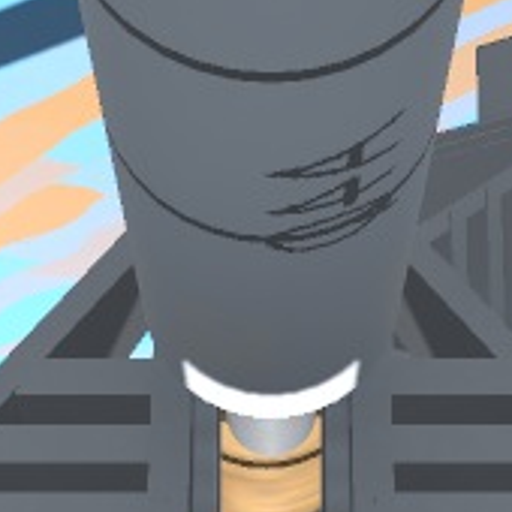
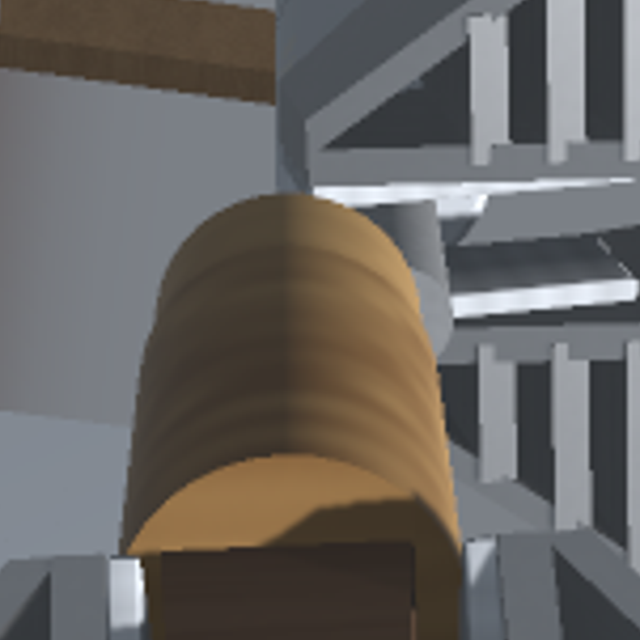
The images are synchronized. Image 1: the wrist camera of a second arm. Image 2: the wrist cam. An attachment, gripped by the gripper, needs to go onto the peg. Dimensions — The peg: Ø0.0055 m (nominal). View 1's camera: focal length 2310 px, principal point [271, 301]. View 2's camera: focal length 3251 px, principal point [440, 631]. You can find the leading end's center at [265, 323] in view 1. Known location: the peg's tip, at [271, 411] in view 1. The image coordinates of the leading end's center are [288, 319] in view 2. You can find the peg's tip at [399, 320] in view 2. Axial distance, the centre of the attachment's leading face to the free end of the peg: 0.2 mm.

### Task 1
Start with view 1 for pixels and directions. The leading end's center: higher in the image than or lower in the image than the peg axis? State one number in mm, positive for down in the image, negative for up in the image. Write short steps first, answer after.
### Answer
Leading end at [265, 323], peg at [271, 411]
Gap along the axis ≈ 0.2 mm
Pushed straight on, it lands at [265, 322]
Its miss has a component of 89.1 px up in the image
Scale that way ≈ 15.78 px/mm
Offset = 89.1 / 15.78 = 5.6 mm
Answer: -5.6
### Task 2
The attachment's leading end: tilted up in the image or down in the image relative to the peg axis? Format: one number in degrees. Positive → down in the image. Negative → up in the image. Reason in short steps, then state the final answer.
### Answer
Leading end at [265, 323]
50 mm back along its center line: [266, 473]
If it were straight, that would be at [266, 473]
The difference has a component of 0.0 px up in the image
At about 11.87 px/mm, that's 0.0 / 11.87 = 0.0 mm
Its back end leans asin(0.0 / 50) = 0° that way
Answer: 0
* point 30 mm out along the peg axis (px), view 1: [271, 497]
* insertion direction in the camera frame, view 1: [0.00, -0.26, -0.97]
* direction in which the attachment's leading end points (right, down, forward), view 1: [0.00, -0.26, -0.97]
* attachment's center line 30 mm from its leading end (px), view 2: [290, 542]
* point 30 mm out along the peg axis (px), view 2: [423, 542]
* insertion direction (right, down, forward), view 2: [-0.05, -0.40, 0.91]
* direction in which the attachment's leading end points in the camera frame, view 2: [-0.05, -0.40, 0.91]
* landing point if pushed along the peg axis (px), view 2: [288, 318]
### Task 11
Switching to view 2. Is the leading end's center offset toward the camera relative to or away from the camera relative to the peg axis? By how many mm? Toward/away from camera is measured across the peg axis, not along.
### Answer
toward, 0.4 mm
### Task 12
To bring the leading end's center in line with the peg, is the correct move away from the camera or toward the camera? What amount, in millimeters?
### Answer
away, 0.4 mm
